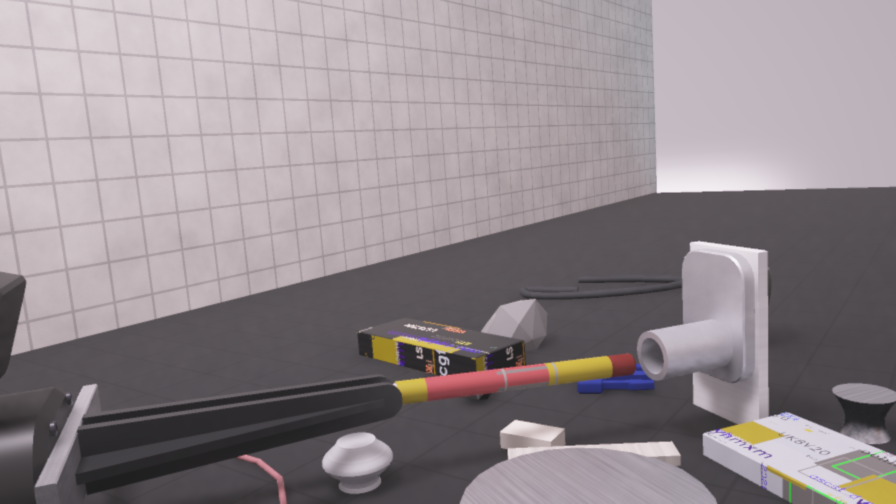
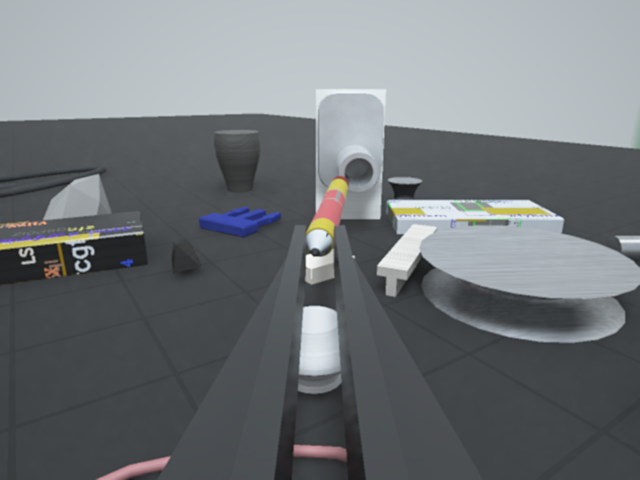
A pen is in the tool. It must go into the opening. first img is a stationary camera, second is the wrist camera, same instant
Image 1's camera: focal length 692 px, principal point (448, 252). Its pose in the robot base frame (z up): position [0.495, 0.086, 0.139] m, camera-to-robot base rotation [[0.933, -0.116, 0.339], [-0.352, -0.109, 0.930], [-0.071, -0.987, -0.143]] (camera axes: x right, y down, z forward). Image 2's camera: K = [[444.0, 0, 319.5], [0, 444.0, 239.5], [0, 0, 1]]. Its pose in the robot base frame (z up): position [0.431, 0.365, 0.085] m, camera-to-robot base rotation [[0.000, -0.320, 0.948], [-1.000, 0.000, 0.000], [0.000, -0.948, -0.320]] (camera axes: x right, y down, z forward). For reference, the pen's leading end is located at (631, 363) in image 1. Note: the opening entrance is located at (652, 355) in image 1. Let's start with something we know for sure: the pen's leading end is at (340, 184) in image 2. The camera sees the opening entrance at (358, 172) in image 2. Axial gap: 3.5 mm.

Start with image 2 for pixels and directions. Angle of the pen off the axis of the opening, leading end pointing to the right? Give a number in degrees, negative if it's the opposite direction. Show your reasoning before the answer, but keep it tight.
Leading end at (340, 184)
50 mm back along its center line: (333, 202)
If it were straight, that would be at (344, 205)
The difference has a component of 11.3 px to the left
At about 2.16 px/mm, that's 11.3 / 2.16 = 5.2 mm
Its back end leans asin(5.2 / 50) = 6° that way, so its leading end points to the right
Answer: 6

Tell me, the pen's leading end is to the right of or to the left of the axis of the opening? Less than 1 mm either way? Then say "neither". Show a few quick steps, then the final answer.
Leading end at (340, 184), opening at (358, 172)
Gap along the axis ≈ 3.5 mm
Pushed straight in, it lands at (339, 183)
Its miss has a component of 18.9 px to the left
Scale that way ≈ 1.74 px/mm
Offset = 18.9 / 1.74 = 10.9 mm
Answer: left

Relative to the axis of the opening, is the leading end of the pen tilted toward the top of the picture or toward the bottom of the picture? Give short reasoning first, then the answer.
Leading end at (340, 184)
50 mm back along its center line: (333, 202)
If it were straight, that would be at (344, 205)
The difference has a component of 3.3 px toward the top of the picture
At about 2.1 px/mm, that's 3.3 / 2.1 = 1.6 mm
Its back end leans asin(1.6 / 50) = 2° that way, so its leading end points toward the bottom of the picture
Answer: down

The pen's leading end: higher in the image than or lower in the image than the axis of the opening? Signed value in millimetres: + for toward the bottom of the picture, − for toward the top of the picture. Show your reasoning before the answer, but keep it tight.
Leading end at (340, 184), opening at (358, 172)
Gap along the axis ≈ 3.5 mm
Pushed straight in, it lands at (339, 183)
Its miss has a component of 10.6 px toward the bottom of the picture
Scale that way ≈ 1.73 px/mm
Offset = 10.6 / 1.73 = 6.1 mm
Answer: 6.1
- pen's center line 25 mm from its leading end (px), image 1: (583, 370)
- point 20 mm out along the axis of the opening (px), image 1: (615, 363)
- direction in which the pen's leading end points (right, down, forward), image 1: [0.97, -0.07, 0.24]
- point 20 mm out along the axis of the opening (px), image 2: (362, 179)
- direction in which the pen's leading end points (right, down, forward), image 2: [0.10, -0.29, 0.95]
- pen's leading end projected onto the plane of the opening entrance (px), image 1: (638, 362)

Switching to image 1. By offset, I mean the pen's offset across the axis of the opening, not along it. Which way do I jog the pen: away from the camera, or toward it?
toward

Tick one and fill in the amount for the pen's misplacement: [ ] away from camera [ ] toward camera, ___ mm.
Away from camera, 12.3 mm

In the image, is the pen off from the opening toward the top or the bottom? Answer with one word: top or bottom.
bottom
